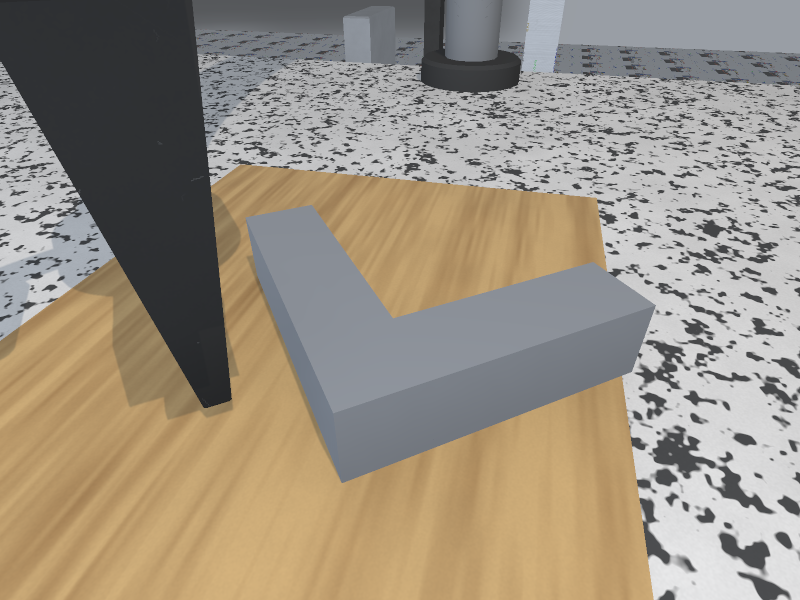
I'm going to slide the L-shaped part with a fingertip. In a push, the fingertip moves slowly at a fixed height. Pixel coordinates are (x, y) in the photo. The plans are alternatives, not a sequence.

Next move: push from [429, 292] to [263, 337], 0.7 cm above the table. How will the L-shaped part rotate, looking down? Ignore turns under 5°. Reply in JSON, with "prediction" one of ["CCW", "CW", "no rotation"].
{"prediction": "CCW"}

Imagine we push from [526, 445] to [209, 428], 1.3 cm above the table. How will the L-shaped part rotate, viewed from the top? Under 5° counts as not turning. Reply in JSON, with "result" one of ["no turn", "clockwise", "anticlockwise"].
{"result": "clockwise"}

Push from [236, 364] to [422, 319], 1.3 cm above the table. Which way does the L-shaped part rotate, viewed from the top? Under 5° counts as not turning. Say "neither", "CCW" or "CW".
neither

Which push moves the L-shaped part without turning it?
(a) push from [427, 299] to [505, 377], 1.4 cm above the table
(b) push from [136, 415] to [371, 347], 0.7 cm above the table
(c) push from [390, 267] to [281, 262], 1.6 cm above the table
(b)

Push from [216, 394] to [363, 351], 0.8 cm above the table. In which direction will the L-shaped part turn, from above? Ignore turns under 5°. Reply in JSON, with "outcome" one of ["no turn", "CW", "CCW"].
{"outcome": "no turn"}

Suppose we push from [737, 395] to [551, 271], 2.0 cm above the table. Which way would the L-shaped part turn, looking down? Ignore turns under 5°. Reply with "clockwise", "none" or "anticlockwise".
anticlockwise
